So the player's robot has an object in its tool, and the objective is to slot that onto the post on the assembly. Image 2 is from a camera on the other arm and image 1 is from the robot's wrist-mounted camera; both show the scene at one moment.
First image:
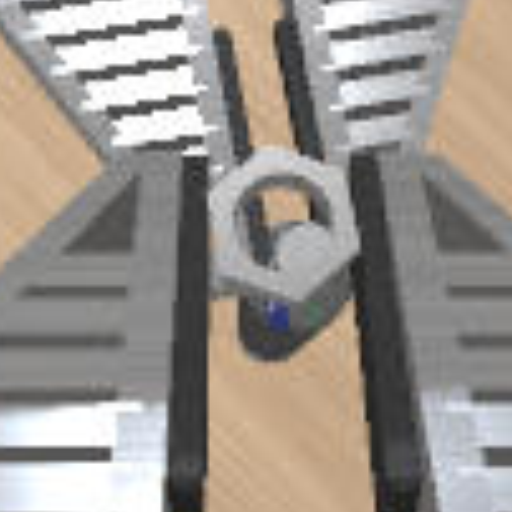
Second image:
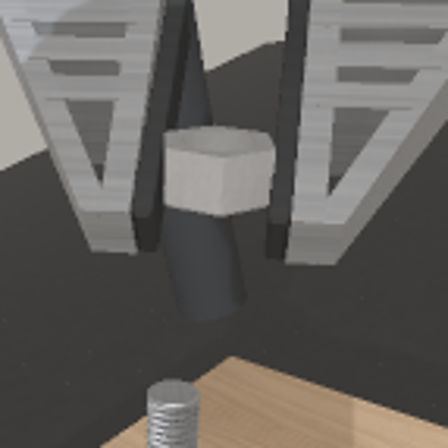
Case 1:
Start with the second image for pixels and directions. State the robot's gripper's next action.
Swing the object's tail end 2° away from the viewer, pivoting on its leading end. Move the object 3.4 mm to the left and 0.8 mm toward the viewer. Then guide it straight on.
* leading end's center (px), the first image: (281, 234)
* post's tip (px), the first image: (308, 254)
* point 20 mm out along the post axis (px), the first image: (325, 220)
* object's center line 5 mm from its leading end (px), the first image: (282, 221)
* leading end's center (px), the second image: (214, 197)
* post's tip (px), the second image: (173, 392)
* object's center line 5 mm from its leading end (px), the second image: (218, 141)
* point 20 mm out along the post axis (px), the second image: (178, 206)
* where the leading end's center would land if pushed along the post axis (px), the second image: (204, 389)
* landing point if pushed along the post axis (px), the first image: (271, 266)
